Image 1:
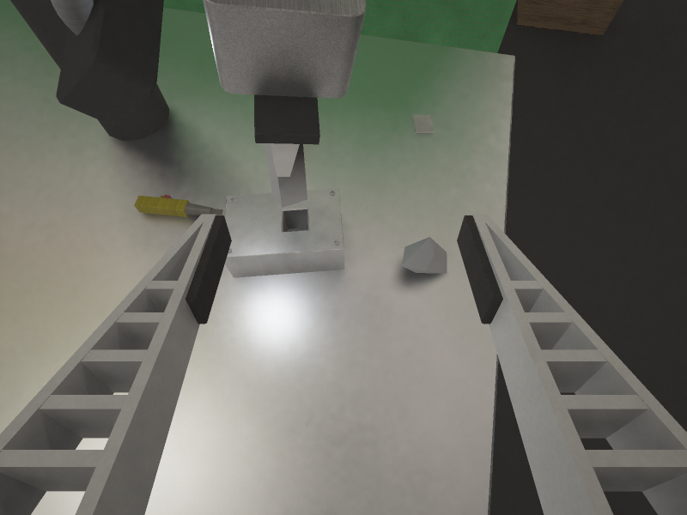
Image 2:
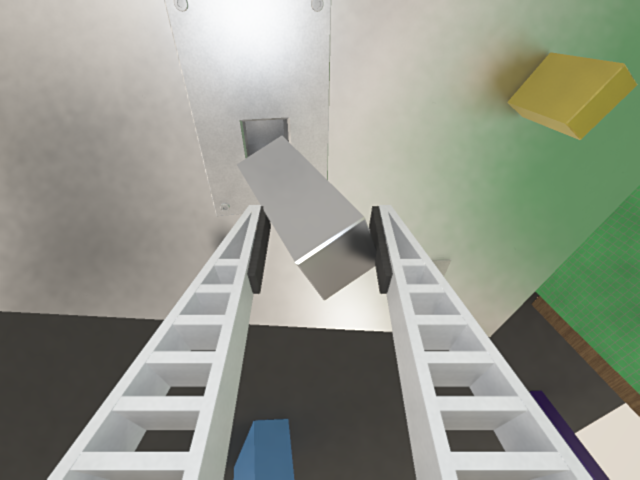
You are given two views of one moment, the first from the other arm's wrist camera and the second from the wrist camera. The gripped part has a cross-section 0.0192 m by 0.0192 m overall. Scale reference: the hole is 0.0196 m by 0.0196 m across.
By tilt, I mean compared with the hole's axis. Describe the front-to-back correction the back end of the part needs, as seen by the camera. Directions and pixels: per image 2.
Leaning toward the camera

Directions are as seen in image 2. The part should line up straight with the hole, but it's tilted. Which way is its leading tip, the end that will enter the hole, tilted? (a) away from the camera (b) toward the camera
b

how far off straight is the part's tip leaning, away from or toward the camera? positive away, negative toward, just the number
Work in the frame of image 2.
-3°

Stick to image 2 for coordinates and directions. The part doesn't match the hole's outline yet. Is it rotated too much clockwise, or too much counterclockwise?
It's rotated too much counterclockwise.

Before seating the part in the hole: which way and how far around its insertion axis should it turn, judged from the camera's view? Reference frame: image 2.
clockwise 24°

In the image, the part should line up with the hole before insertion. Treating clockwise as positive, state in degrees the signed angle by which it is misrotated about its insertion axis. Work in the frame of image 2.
-24°

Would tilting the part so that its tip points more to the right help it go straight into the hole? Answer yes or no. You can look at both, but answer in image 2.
yes

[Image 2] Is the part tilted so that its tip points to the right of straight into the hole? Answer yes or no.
no

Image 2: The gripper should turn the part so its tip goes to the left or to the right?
So the tip goes to the right.

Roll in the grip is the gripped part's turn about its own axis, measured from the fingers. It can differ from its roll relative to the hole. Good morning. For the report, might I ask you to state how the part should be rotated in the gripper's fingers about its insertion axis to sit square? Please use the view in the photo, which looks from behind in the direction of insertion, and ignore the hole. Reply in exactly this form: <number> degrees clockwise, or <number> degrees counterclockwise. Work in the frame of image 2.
23 degrees clockwise

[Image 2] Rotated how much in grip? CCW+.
+23°
